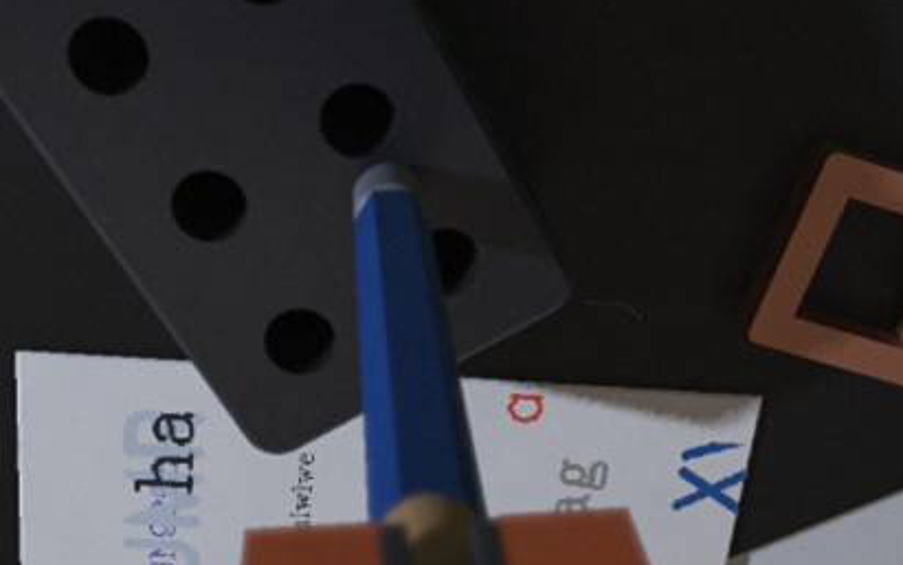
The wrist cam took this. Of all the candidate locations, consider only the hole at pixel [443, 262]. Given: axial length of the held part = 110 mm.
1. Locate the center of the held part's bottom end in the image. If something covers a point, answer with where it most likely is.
[388, 195]

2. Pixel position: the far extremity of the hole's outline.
[449, 296]

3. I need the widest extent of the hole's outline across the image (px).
73 px

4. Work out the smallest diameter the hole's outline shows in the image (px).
68 px

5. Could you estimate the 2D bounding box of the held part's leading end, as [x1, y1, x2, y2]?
[360, 168, 416, 221]

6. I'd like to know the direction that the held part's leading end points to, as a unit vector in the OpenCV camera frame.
[-0.08, -0.40, 0.91]

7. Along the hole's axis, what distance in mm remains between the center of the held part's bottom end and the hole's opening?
1.3 mm

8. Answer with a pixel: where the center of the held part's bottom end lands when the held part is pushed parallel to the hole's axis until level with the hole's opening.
[388, 192]

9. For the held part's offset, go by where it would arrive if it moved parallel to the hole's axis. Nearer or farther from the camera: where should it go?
farther

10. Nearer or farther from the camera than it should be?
nearer

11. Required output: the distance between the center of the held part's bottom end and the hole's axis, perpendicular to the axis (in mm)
13.5 mm
